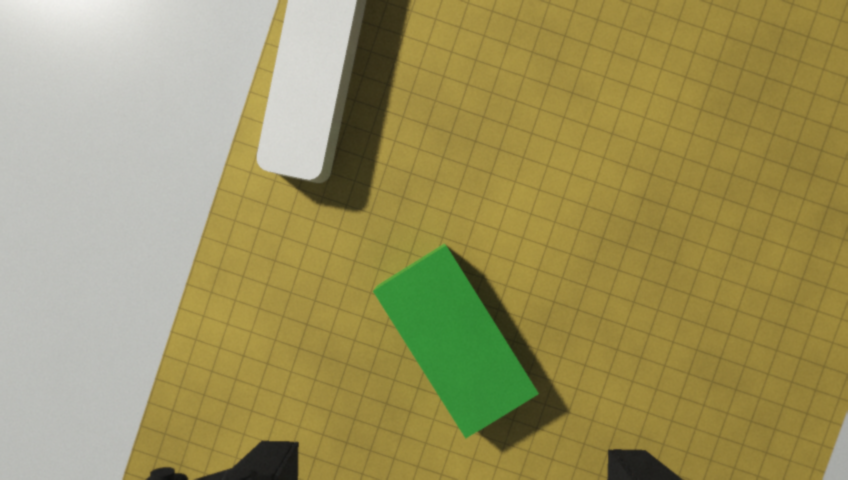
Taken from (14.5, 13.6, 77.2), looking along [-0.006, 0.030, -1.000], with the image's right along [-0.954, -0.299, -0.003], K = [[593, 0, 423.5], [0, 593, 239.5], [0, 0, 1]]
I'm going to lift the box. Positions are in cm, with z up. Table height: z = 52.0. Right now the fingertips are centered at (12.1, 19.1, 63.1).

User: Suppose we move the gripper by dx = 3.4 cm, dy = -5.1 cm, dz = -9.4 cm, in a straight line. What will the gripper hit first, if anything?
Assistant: Nothing
